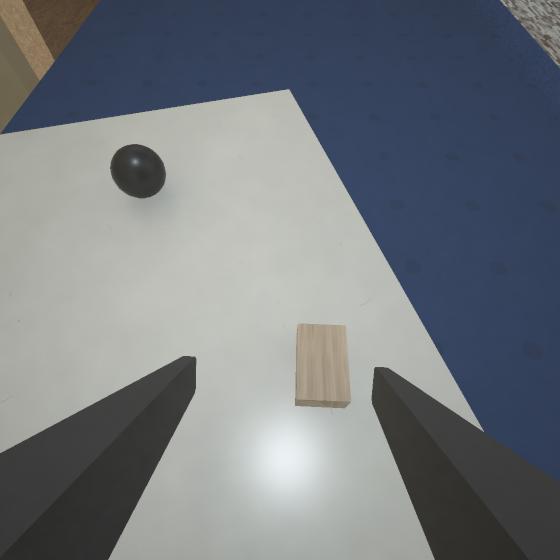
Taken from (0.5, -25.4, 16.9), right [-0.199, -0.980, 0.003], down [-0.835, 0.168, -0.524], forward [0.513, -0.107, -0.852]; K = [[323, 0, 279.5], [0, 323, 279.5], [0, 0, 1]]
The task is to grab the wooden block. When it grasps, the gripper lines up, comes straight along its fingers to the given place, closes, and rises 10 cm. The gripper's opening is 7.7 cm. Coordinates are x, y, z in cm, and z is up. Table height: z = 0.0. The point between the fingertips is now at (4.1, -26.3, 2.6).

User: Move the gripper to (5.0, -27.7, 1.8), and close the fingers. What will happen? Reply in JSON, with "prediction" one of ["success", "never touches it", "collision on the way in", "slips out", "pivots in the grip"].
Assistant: {"prediction": "success"}

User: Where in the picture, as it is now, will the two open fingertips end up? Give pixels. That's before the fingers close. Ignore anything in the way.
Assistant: (226, 353) and (387, 362)

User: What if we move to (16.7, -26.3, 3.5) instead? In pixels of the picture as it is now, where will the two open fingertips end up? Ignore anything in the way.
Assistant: (179, 168) and (304, 173)

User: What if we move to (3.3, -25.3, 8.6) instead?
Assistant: (108, 348) and (400, 365)

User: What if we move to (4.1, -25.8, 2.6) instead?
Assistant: (184, 375) and (361, 386)
